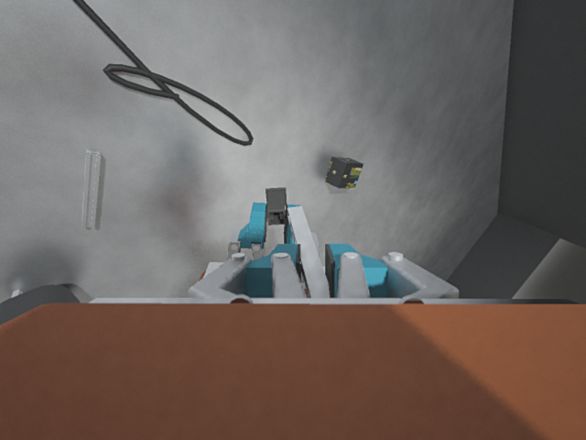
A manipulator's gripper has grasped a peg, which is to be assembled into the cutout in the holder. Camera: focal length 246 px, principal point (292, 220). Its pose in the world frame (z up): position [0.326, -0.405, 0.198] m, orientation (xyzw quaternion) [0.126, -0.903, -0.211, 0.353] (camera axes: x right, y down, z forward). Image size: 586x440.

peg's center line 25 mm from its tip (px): (303, 243)
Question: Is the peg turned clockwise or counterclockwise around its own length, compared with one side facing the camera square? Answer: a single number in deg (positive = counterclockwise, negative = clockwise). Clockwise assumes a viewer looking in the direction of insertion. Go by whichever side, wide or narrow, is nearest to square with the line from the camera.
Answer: -12
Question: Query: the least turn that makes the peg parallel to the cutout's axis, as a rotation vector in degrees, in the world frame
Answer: [0, 7, -2]
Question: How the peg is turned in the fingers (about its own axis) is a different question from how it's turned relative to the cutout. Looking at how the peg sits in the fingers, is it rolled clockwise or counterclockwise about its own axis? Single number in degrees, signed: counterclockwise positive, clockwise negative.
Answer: -1
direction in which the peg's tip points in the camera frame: [-0.17, -0.63, 0.75]
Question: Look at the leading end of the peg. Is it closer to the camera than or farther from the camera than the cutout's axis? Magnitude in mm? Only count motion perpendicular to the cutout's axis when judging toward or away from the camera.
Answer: 15 mm closer
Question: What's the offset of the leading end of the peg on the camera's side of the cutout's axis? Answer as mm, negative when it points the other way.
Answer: 15
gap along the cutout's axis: 17 mm
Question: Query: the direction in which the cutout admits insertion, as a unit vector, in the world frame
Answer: [-0.47, -0.25, -0.85]
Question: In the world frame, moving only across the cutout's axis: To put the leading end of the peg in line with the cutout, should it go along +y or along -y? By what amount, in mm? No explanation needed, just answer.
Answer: 18 mm +y
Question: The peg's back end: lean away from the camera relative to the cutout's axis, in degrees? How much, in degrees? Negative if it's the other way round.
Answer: 5
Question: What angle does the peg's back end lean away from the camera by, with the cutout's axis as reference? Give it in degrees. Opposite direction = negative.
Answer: 5
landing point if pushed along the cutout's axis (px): (292, 196)
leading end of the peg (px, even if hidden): (294, 212)
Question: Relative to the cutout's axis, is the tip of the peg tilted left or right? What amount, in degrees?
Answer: 6° left
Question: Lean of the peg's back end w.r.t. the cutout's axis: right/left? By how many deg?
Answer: 6° right
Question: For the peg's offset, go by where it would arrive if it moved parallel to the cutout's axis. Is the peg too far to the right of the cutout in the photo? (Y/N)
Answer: Y
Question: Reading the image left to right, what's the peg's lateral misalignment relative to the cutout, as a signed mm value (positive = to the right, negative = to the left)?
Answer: +11 mm
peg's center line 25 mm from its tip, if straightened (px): (298, 240)
